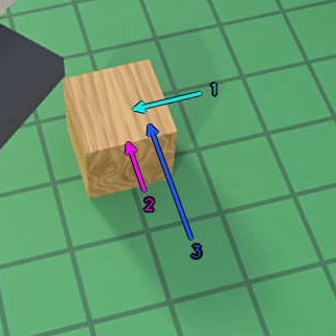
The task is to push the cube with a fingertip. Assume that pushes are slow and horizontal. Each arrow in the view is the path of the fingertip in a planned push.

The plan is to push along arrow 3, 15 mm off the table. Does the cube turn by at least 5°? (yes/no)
yes
